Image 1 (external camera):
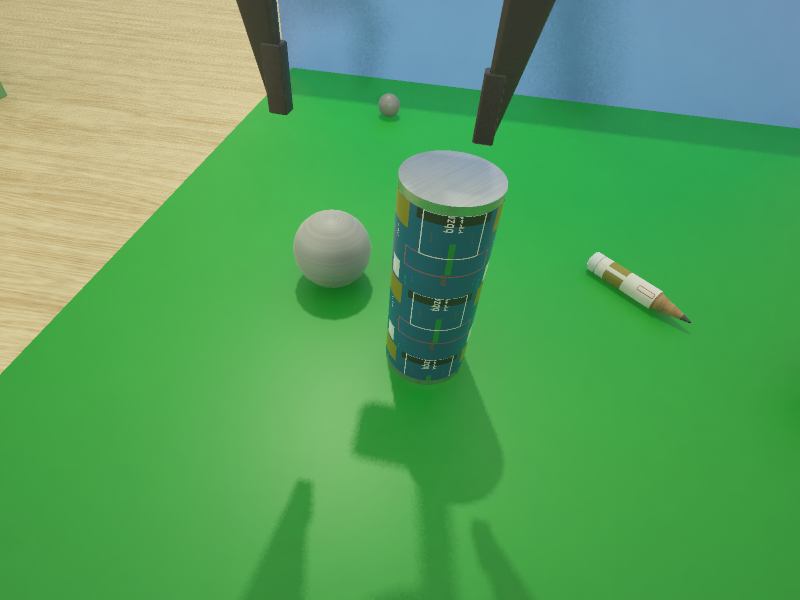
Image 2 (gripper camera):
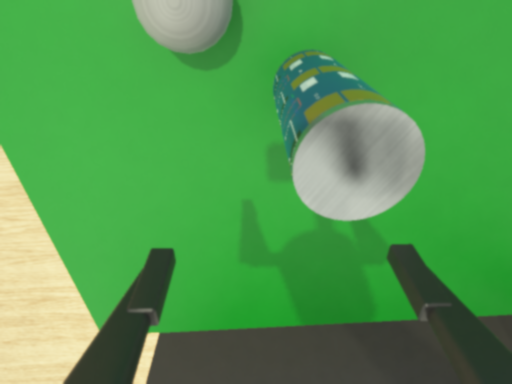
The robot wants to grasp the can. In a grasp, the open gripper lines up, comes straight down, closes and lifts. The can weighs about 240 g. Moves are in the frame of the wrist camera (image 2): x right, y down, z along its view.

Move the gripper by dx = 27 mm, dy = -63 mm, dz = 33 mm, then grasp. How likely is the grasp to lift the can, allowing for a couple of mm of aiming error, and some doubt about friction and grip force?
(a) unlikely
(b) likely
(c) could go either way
c
